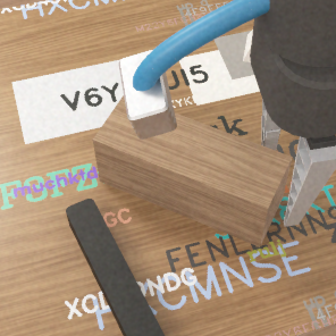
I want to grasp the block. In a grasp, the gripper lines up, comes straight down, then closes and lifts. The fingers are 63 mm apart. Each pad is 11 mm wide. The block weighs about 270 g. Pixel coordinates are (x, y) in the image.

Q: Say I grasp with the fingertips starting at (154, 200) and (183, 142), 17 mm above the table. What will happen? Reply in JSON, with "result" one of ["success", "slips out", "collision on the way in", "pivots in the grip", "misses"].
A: {"result": "success"}
